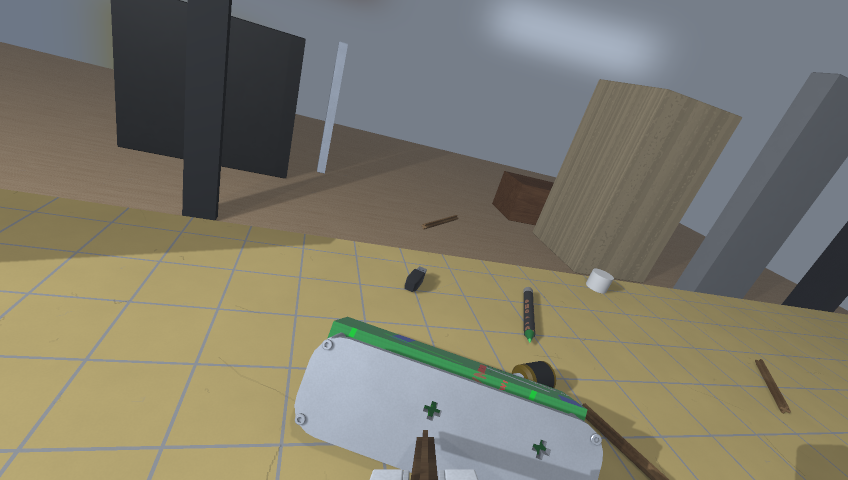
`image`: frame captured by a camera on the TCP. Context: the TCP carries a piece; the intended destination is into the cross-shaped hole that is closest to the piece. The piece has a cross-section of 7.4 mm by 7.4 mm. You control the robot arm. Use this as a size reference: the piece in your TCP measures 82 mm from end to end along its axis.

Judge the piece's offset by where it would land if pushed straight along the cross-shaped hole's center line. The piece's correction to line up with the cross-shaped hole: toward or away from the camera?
Toward
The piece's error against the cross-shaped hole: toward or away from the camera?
Away
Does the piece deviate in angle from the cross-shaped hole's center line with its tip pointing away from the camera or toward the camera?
Away
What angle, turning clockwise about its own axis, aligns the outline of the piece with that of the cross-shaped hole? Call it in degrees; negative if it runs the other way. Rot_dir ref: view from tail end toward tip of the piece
19
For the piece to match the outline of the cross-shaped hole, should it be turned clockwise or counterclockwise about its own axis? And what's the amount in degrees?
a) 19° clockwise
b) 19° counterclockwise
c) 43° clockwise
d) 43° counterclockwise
a
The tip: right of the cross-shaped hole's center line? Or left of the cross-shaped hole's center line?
Left
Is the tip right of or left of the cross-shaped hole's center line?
Left
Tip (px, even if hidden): (425, 439)
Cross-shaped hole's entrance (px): (432, 410)
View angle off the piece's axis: 10°
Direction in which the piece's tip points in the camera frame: [0.01, 0.31, 0.95]
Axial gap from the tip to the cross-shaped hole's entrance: 8 mm
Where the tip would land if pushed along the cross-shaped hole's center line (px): (425, 432)
